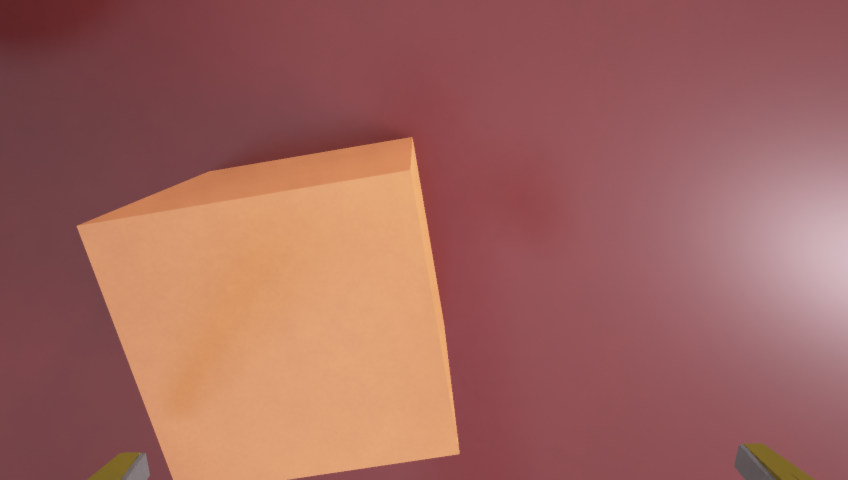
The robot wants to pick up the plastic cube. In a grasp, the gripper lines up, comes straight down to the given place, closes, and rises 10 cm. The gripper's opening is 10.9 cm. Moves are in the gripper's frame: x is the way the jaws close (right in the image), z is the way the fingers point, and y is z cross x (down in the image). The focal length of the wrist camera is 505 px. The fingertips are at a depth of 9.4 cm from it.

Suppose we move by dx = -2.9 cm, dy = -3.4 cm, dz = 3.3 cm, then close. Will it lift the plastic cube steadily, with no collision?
Yes

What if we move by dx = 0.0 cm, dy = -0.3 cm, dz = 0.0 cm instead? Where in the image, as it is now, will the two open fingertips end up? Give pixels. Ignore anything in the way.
(145, 452) and (737, 443)

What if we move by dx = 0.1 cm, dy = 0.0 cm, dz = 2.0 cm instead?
(201, 397) and (687, 391)

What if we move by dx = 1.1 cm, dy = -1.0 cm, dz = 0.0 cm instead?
(202, 417) and (806, 409)

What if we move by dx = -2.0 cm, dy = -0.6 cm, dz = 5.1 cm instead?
(167, 314) and (559, 310)
